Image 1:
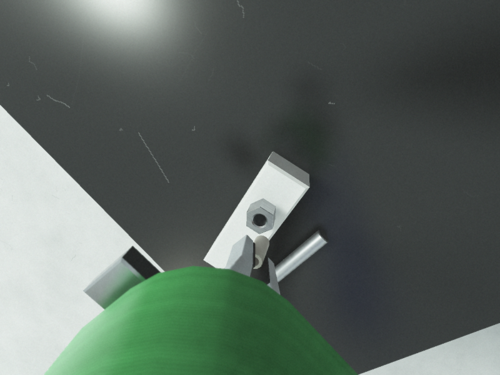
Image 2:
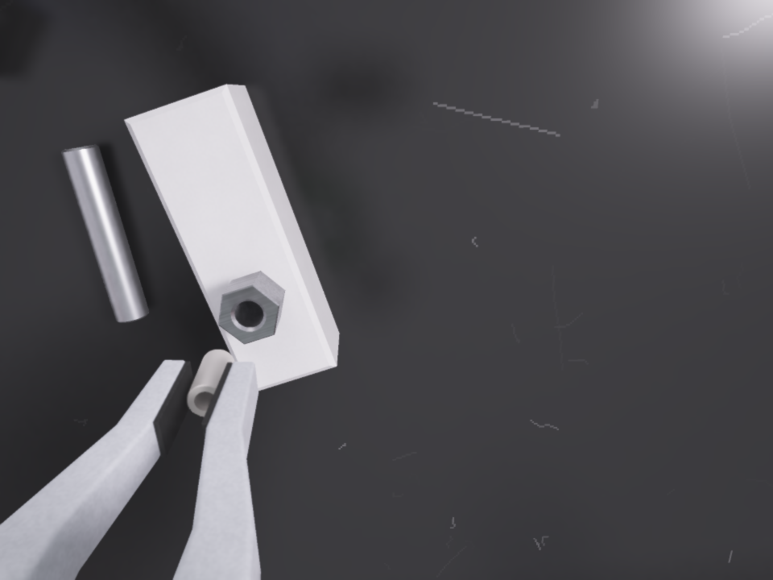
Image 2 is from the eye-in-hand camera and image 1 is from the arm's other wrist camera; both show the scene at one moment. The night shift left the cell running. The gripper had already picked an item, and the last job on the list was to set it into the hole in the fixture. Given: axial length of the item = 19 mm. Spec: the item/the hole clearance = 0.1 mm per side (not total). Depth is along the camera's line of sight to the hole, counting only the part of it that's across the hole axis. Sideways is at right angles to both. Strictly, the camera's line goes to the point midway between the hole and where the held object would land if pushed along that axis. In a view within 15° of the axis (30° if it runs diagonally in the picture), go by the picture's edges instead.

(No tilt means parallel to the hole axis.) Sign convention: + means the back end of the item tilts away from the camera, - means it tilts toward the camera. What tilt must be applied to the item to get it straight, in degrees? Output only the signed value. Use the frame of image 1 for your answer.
+2.3
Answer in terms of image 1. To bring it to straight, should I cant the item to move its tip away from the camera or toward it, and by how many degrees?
Tip toward the camera, 2.3°
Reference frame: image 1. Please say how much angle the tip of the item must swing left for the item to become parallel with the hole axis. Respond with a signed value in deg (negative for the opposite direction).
3.3
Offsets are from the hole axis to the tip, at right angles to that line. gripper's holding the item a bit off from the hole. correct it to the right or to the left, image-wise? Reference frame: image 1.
to the left
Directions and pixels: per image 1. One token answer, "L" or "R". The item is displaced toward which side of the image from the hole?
R
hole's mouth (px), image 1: (259, 220)
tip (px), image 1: (261, 242)
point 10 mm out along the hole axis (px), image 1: (256, 228)
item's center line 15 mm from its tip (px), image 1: (255, 256)
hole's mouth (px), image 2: (248, 315)
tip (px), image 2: (218, 364)
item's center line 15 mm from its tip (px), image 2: (208, 392)
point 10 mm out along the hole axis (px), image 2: (242, 328)
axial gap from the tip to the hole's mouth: 24.3 mm
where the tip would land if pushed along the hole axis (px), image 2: (237, 327)
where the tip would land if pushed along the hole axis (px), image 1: (267, 221)
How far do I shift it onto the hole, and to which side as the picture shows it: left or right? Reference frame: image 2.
1.3 mm to the right
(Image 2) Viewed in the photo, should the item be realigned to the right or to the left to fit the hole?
Right
